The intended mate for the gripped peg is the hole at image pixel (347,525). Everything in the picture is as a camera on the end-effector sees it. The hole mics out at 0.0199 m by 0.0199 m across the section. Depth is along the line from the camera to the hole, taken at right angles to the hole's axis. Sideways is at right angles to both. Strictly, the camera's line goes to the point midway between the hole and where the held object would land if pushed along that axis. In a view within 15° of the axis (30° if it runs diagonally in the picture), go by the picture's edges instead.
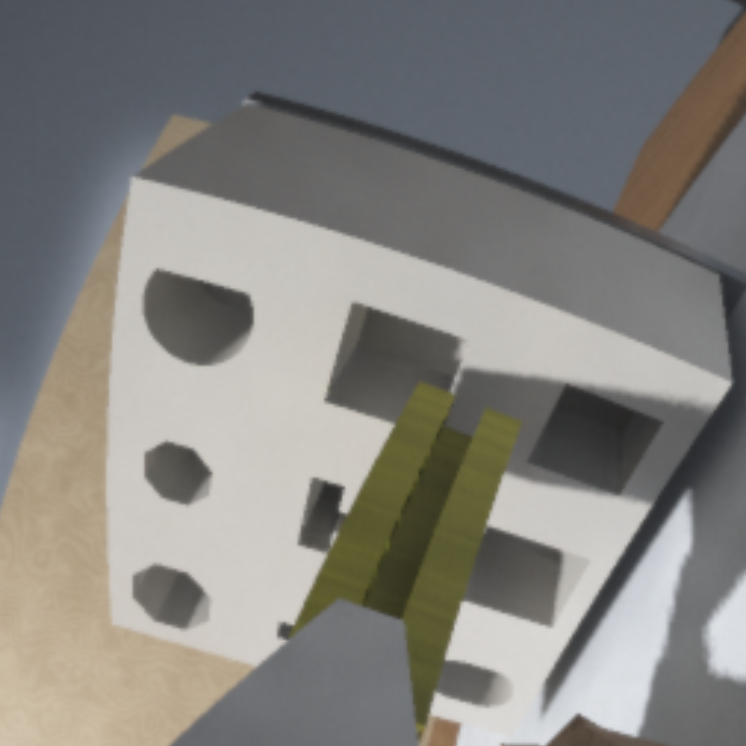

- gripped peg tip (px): (455, 440)
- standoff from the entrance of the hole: 6.3 mm
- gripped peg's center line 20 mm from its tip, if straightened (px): (434, 509)
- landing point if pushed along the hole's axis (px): (461, 421)
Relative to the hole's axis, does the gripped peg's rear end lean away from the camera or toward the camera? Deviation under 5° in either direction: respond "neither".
neither
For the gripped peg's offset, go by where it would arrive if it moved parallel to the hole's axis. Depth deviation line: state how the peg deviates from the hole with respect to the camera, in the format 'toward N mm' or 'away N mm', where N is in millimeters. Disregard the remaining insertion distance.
toward 34.4 mm
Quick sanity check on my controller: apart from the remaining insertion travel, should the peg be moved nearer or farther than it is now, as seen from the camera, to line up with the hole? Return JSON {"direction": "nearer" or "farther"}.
{"direction": "farther"}
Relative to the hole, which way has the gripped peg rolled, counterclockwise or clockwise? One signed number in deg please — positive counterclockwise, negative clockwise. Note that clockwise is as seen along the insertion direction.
0
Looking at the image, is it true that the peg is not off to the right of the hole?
No
